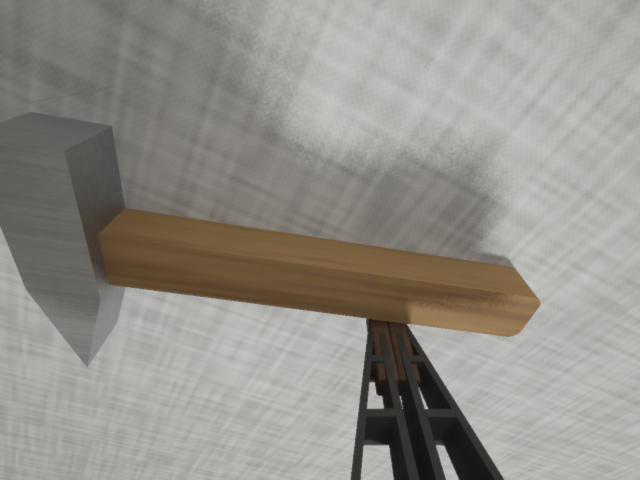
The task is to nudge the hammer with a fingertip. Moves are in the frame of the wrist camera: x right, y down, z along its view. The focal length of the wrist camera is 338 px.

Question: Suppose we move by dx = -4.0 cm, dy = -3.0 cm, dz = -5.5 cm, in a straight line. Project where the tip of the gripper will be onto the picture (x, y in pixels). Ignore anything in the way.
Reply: (268, 245)

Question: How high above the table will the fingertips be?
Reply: 3.3 cm

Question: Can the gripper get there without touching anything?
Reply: No

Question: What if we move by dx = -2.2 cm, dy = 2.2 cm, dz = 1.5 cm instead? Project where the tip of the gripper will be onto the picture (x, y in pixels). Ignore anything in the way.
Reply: (329, 354)

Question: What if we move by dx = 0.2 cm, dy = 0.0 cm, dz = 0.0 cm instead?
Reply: (388, 315)

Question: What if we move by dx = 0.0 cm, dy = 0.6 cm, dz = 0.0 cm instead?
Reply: (382, 329)
